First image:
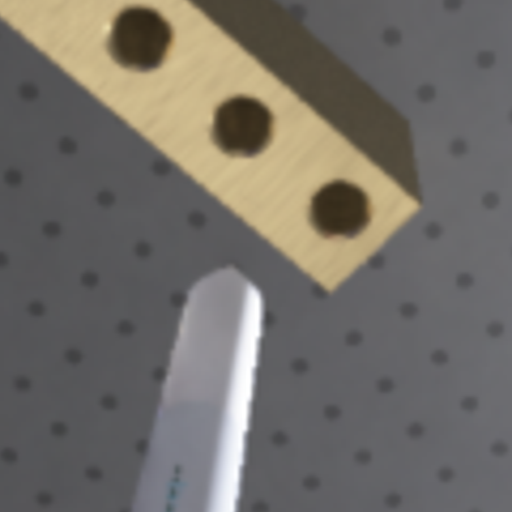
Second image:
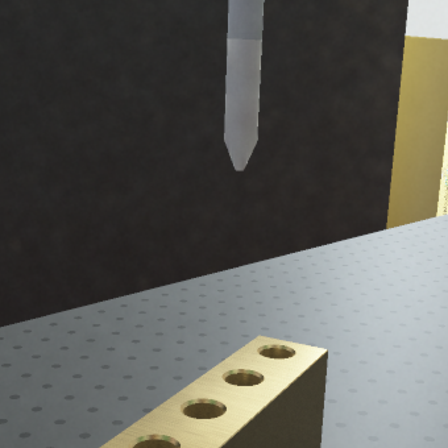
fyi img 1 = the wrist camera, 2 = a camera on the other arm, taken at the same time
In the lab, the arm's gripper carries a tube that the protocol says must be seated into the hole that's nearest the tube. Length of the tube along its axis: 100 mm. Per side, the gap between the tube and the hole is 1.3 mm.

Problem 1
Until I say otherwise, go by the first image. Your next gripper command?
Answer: Move the tube 4.4 mm left and 4.8 mm away from the camera. Then slide it straight in.

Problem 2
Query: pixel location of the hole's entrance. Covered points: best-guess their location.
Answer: (241, 126)

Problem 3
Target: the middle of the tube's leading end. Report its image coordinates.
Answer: (230, 274)

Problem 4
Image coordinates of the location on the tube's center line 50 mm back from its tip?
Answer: (196, 442)

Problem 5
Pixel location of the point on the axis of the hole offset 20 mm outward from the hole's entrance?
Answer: (234, 155)

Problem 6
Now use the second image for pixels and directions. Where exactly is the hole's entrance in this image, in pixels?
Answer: (243, 377)

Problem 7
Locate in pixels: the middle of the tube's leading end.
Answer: (239, 170)

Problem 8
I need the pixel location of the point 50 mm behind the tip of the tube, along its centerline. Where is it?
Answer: (244, 37)

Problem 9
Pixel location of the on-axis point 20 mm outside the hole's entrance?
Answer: (245, 333)

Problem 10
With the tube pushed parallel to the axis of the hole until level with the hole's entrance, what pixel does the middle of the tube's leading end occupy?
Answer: (231, 373)

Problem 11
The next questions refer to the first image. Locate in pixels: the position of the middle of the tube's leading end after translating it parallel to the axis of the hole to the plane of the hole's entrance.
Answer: (261, 113)

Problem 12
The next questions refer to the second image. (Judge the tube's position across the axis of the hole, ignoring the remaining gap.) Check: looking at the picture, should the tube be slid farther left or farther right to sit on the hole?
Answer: Farther right
